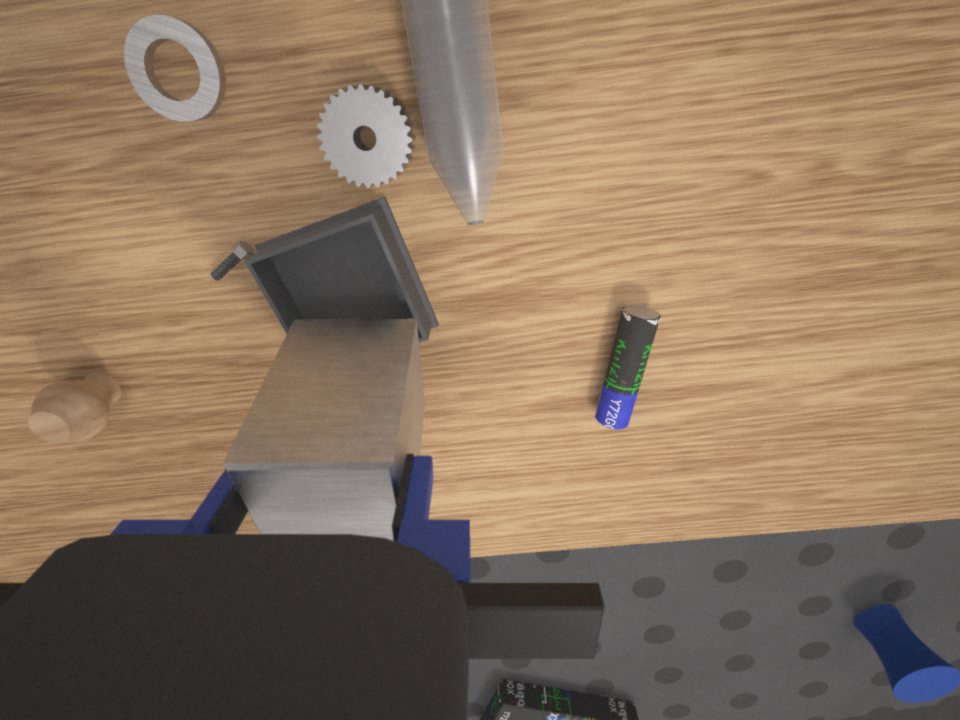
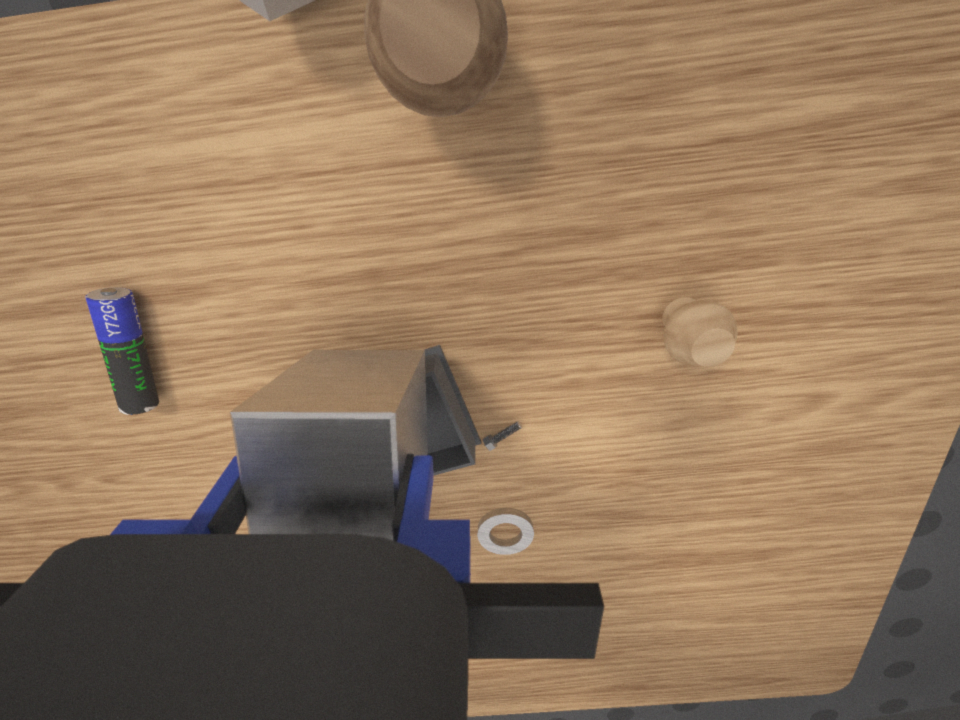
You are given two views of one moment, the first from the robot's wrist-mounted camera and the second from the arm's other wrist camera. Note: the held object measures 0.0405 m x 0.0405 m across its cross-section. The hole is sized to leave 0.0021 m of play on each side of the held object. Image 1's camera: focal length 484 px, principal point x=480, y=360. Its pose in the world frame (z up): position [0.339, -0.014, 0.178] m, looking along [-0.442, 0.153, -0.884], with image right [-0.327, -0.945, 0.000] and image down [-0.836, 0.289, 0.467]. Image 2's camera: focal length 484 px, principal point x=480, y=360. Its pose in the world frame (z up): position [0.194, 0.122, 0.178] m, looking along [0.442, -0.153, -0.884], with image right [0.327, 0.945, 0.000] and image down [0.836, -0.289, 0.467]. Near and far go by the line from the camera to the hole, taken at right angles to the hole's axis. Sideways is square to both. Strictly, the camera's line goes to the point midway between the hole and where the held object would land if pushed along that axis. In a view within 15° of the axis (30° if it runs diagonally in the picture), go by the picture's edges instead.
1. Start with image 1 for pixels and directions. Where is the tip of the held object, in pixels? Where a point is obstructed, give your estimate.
x=365, y=363

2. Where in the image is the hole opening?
x=339, y=302

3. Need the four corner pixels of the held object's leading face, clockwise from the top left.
x=299, y=320, x=413, y=319, x=422, y=401, x=322, y=401

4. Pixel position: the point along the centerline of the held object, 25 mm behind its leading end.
x=351, y=413

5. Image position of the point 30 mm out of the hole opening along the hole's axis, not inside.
x=314, y=338

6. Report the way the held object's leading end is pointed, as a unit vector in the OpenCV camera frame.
[-0.01, -0.64, 0.77]

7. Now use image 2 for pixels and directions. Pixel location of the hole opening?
x=400, y=436

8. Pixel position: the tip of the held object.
x=372, y=401

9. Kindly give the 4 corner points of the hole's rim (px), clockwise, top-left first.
x=326, y=407, x=431, y=375, x=470, y=462, x=374, y=488

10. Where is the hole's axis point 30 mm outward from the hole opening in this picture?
x=388, y=487

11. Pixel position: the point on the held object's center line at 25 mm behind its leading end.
x=355, y=428

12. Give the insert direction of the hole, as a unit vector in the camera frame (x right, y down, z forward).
[0.00, -0.47, 0.88]

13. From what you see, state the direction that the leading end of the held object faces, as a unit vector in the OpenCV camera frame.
[0.01, -0.28, 0.96]

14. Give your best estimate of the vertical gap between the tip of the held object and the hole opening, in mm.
6.4

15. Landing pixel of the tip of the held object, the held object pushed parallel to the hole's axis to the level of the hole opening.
x=376, y=392

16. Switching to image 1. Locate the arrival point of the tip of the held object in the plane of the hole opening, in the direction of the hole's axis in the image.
x=368, y=355

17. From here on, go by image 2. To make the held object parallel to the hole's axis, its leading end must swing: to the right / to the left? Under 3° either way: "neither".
left

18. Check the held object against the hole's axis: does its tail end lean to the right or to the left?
left

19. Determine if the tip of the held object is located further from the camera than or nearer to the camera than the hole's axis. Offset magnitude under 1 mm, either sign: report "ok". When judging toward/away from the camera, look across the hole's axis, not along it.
nearer

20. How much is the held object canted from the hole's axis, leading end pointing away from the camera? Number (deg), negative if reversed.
11

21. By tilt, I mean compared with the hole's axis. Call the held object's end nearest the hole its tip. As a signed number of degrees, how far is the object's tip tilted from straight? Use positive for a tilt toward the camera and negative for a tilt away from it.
-11°

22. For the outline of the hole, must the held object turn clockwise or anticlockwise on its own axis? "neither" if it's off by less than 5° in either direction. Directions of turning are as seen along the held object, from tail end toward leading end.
anticlockwise

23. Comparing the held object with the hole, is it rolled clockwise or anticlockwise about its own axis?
clockwise
